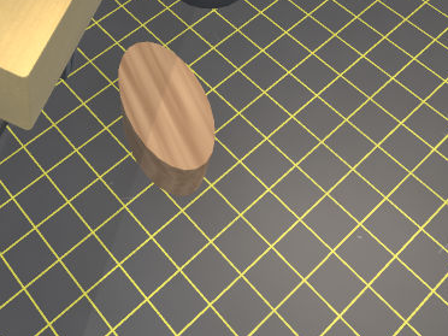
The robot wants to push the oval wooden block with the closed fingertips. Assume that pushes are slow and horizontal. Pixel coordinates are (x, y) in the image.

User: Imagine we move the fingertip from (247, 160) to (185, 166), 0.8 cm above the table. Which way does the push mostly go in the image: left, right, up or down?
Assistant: left

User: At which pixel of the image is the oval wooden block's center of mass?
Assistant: (163, 119)

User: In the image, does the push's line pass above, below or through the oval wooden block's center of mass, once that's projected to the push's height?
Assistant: Below it

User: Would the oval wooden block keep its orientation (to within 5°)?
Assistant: No
